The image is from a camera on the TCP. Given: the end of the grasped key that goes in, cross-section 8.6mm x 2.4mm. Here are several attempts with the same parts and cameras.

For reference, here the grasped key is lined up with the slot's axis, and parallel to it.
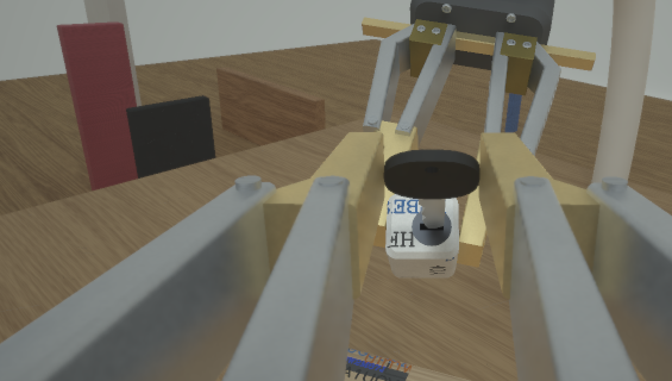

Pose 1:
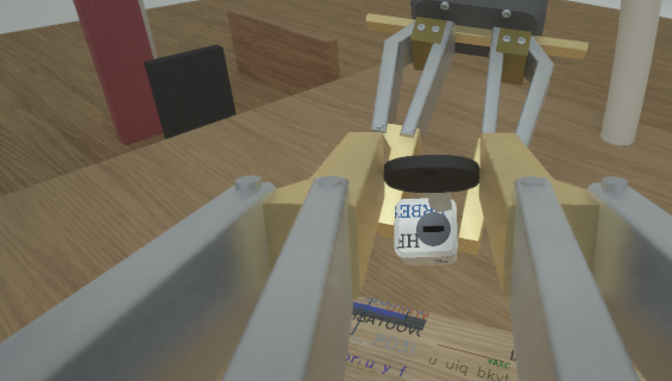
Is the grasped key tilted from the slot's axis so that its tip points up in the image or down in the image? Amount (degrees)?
0°
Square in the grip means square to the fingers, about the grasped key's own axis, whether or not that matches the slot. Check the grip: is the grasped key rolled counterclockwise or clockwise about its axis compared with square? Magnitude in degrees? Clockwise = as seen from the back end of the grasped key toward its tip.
0°
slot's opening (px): [433, 228]
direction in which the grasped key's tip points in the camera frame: [0.06, 0.29, 0.95]

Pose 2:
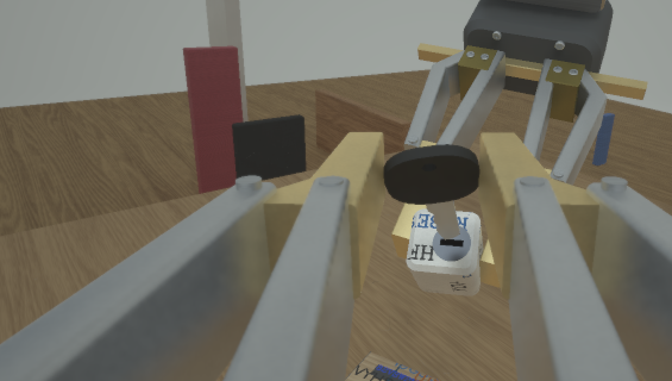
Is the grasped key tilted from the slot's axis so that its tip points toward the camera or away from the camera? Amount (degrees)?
toward, 2°
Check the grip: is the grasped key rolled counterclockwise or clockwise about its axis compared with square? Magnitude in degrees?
counterclockwise, 5°
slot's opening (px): [451, 242]
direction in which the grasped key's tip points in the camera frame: [0.13, 0.50, 0.86]

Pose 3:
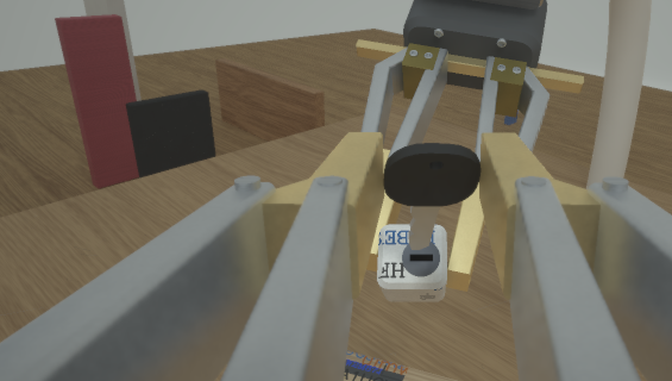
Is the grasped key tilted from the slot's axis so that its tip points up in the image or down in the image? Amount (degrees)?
down, 12°
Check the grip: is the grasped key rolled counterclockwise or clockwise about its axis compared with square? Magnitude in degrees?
counterclockwise, 4°
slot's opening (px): [421, 257]
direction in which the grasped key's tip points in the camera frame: [-0.14, 0.58, 0.80]

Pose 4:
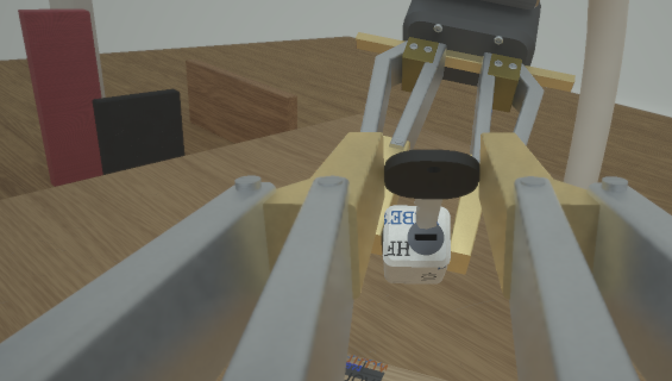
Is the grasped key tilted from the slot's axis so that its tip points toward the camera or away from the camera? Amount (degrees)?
0°
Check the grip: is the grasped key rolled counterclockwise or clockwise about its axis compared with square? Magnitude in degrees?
0°
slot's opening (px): [425, 237]
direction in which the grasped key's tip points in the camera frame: [-0.07, 0.43, 0.90]

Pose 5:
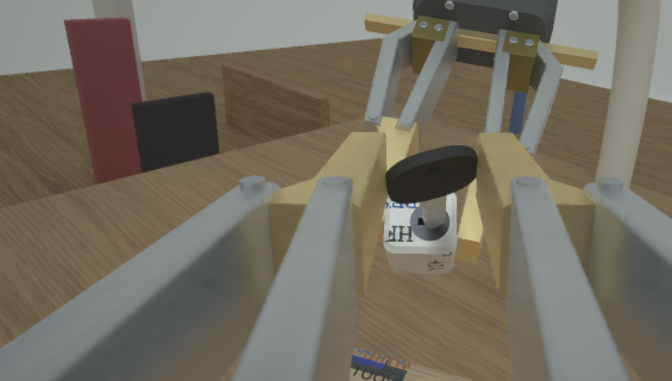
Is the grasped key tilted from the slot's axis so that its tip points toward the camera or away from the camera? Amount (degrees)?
0°
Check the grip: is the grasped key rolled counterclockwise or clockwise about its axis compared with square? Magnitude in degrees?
counterclockwise, 16°
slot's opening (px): [429, 221]
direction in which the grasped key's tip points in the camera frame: [-0.01, 0.42, 0.91]

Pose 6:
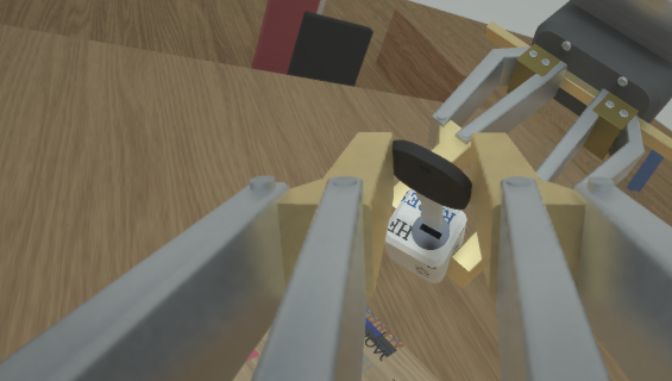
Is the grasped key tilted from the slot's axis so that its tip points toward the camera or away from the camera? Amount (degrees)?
0°
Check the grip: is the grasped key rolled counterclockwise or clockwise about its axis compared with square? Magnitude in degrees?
clockwise, 30°
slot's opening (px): [430, 231]
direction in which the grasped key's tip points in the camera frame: [0.00, 0.41, 0.91]

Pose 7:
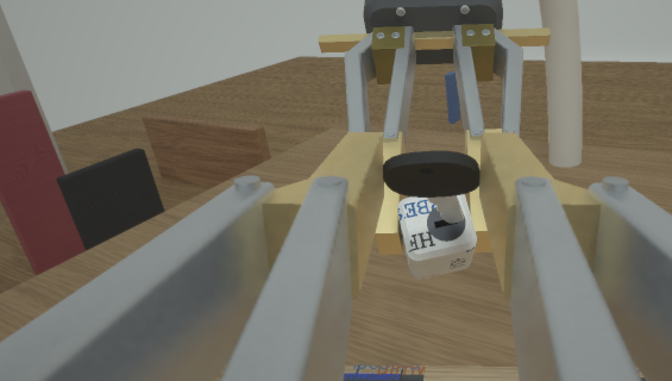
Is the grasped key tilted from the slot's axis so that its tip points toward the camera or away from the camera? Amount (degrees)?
away, 3°
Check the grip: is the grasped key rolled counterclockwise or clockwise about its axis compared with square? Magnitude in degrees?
0°
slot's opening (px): [446, 222]
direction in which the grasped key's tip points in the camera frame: [0.17, 0.38, 0.91]
